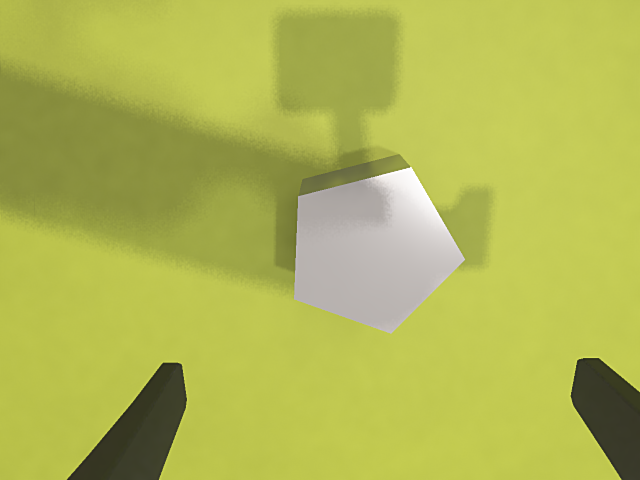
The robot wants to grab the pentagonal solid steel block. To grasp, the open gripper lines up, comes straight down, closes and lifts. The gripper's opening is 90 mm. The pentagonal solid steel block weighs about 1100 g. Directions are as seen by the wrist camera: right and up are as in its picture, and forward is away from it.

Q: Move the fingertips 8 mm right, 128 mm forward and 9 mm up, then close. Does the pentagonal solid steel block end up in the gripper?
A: No

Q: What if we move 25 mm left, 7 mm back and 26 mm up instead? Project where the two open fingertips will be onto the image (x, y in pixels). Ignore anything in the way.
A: (63, 271) and (475, 265)

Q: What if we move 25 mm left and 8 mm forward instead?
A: (92, 372) and (453, 369)
